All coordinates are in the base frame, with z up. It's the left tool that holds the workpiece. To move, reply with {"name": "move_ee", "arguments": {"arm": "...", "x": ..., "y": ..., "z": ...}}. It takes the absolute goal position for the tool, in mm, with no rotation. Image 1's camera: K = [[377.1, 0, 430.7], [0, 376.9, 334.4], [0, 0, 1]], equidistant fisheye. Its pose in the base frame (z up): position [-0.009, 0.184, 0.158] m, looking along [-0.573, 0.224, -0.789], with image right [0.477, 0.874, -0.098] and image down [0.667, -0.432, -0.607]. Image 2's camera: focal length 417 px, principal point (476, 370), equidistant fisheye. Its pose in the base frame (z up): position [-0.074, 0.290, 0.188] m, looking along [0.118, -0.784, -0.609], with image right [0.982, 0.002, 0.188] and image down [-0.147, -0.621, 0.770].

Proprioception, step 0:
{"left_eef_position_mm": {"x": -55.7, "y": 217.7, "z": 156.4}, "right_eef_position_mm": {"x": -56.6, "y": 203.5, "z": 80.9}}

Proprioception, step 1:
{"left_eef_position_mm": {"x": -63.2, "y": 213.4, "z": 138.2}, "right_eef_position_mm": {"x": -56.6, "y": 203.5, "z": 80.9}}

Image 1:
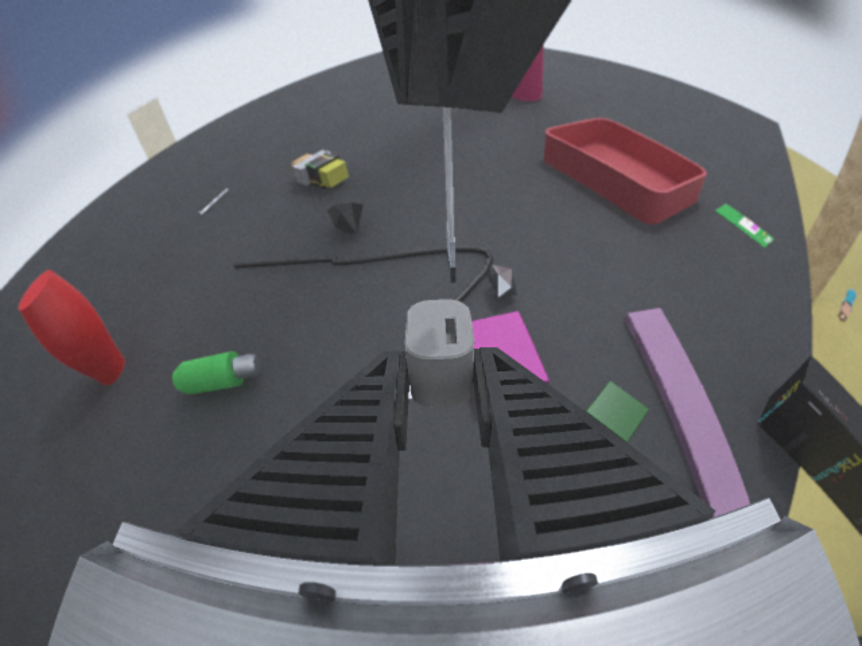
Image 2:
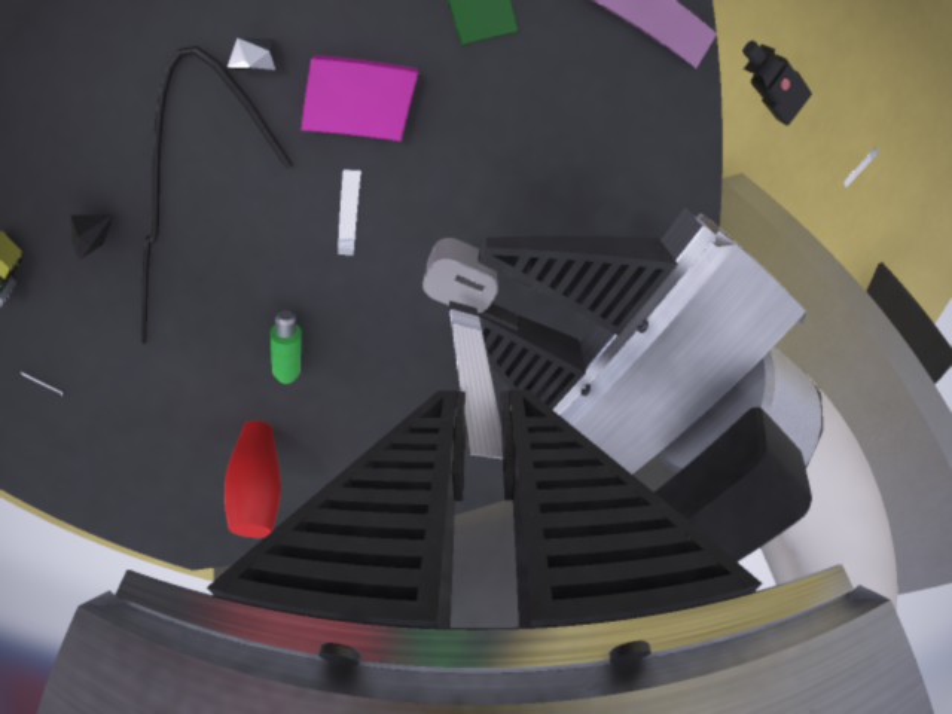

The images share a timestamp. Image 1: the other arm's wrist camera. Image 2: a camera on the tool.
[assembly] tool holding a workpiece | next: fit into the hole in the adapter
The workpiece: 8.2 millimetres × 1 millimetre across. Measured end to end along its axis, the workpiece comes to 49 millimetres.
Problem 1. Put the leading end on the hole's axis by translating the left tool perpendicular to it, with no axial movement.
{"name": "move_ee", "arguments": {"arm": "left", "x": -61.6, "y": 212.1, "z": 138.7}}
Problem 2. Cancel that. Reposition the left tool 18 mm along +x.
{"name": "move_ee", "arguments": {"arm": "left", "x": -45.2, "y": 213.4, "z": 138.2}}
